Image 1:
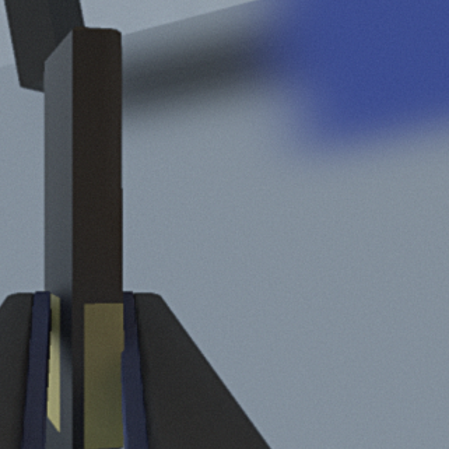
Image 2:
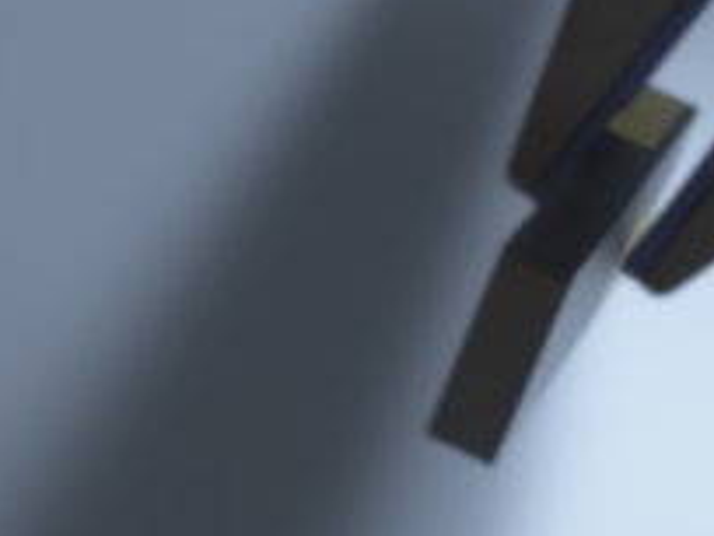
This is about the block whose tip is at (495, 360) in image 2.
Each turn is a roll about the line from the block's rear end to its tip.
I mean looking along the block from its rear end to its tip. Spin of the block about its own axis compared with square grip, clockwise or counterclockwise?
clockwise
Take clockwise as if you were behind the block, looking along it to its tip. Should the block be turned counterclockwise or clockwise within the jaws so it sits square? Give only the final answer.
counterclockwise
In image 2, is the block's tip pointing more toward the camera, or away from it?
toward
